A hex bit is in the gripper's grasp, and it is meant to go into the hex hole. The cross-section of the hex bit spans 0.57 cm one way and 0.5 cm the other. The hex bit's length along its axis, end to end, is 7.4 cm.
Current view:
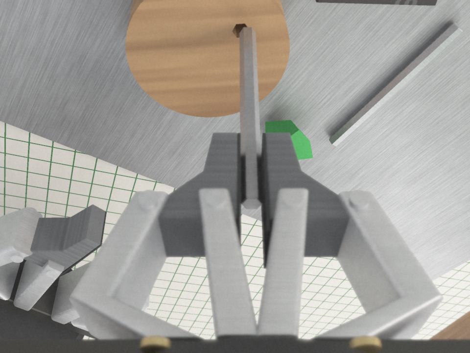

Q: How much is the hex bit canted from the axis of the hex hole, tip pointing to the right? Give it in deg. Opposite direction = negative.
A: +3
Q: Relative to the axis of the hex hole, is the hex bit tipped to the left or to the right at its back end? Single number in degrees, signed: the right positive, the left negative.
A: -3
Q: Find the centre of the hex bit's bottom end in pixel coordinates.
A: [247, 32]
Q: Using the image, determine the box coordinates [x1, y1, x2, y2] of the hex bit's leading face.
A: [239, 26, 255, 38]
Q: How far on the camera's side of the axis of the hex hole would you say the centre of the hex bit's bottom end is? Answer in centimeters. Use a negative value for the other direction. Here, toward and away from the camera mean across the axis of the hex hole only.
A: +0.03
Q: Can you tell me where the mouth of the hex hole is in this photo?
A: [240, 30]
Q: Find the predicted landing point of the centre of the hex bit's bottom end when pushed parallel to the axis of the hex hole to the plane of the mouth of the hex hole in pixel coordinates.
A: [247, 28]
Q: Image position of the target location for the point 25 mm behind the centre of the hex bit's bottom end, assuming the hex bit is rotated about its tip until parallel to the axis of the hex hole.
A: [253, 75]
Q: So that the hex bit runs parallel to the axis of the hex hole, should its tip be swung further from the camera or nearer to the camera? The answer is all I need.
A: further
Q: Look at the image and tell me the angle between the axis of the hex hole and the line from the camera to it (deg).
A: 31 degrees
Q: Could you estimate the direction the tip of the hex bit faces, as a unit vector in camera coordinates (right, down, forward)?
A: [0.00, -0.78, 0.63]
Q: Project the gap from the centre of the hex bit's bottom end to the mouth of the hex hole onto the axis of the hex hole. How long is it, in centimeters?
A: 0.25 cm
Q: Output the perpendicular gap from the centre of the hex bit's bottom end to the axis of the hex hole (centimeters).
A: 0.23 cm
